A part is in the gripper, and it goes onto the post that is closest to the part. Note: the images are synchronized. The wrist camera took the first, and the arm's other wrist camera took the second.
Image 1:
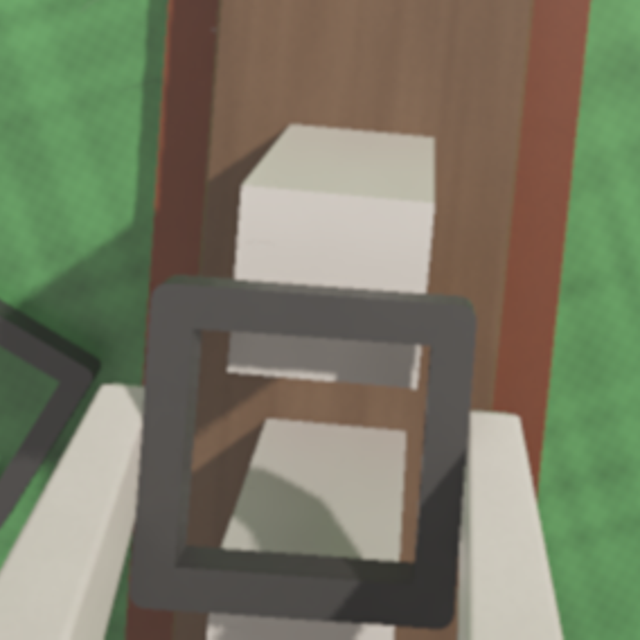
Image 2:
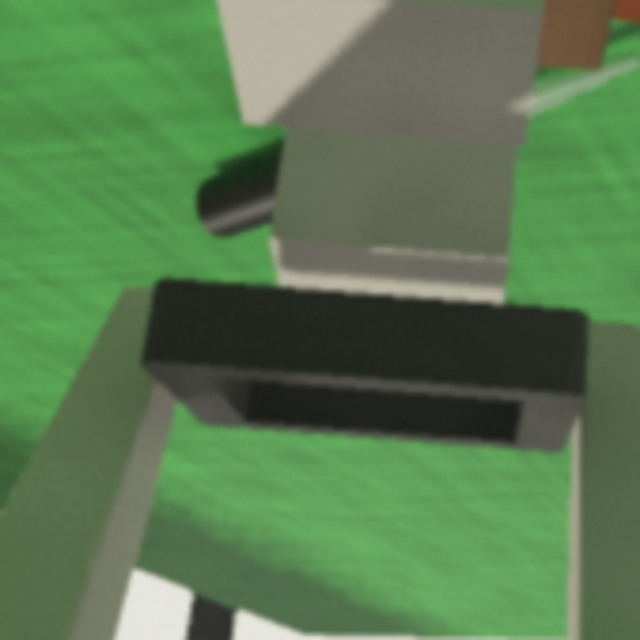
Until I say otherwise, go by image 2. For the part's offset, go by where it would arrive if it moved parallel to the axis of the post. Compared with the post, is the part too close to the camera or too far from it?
Too close

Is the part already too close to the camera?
Yes

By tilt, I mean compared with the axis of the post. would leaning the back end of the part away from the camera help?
no

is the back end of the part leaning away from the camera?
yes

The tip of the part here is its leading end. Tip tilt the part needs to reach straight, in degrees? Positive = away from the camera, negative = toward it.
+7°
